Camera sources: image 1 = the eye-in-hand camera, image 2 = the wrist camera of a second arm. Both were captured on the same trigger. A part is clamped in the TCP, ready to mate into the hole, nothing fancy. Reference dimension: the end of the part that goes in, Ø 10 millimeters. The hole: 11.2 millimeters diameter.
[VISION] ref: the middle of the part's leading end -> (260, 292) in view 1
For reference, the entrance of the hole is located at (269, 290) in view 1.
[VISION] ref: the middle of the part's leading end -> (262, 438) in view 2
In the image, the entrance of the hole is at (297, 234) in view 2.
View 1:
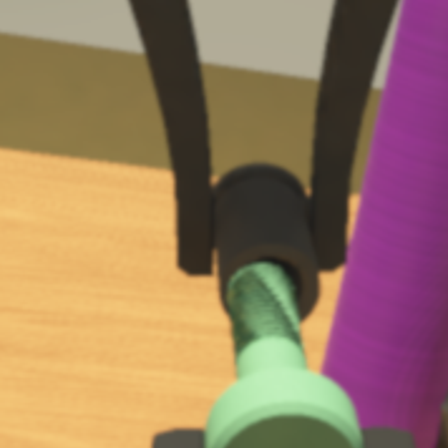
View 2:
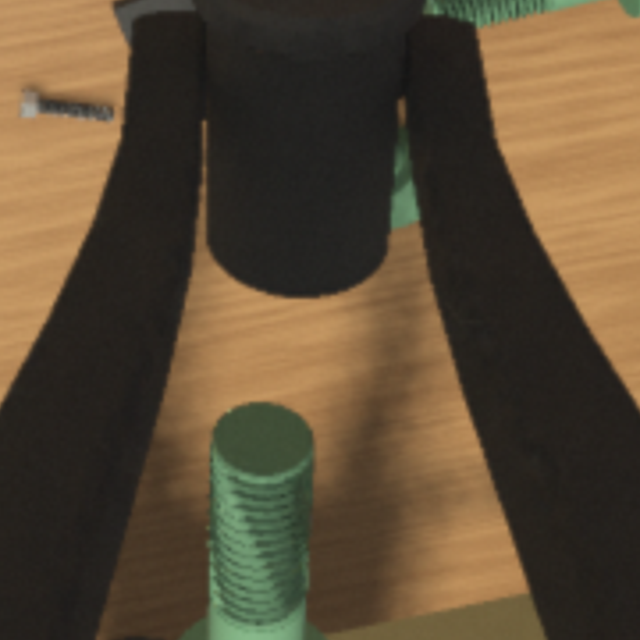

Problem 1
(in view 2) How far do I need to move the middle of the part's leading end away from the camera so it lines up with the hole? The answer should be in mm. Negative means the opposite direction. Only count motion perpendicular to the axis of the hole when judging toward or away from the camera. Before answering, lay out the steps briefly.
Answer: View 2: leading end at (262, 438), hole at (297, 234)
View 1: leading end at (260, 292), hole at (269, 290)
Let g be the gap along the axis, d the offset away from view 2's camera, and s the offset to the right in view 2
s ≈ -2.5 mm
In view 2 it looks 18.8 mm out along the axis: 0.75 g - 0.66 d - 0.01 s = 18.8
In view 1 it looks 0.1 mm out along the axis: 0.48 g + 0.87 d + 0.1 s = 0.1
Solving: g = 17.1 mm, d = -9.0 mm
Answer: 9.0
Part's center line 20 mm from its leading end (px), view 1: (270, 363)
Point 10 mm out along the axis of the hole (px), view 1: (274, 320)
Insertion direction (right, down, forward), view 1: [-0.03, -0.54, 0.84]
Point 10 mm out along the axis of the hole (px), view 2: (294, 314)
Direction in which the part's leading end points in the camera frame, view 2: [0.00, -0.84, -0.54]
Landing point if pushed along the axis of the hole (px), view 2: (266, 302)
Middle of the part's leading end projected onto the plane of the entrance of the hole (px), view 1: (252, 241)

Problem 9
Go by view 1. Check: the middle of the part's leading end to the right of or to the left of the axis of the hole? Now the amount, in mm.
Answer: 1.6 mm left
